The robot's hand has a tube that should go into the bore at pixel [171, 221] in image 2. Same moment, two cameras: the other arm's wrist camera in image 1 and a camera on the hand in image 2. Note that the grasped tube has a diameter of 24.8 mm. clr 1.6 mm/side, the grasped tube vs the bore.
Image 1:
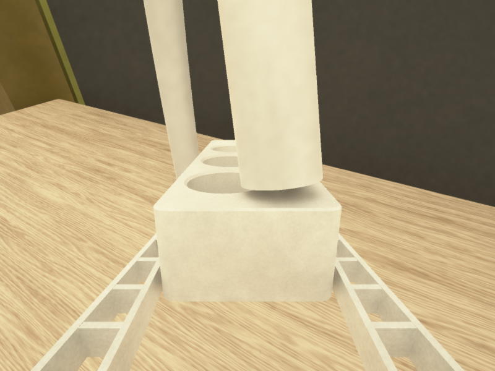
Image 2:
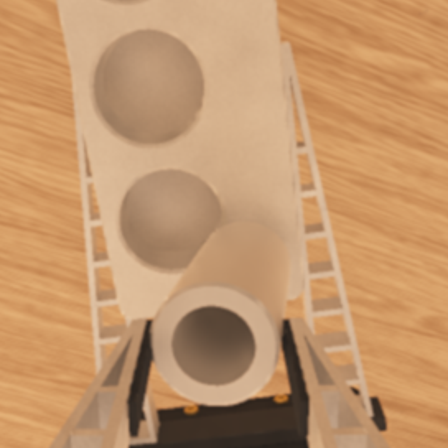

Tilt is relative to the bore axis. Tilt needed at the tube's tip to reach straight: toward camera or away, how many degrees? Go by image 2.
Toward, 5°
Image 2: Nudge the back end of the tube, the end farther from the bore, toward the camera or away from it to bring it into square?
Away from it
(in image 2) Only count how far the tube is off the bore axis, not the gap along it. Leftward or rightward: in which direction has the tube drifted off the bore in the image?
Rightward
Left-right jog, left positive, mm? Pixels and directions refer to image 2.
20 mm
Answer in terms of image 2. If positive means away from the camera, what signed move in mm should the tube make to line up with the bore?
-11 mm
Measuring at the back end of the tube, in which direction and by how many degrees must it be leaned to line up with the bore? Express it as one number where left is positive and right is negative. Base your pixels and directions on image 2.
-8°
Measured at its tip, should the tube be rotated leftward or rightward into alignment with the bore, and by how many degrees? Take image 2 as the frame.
Leftward, 8°
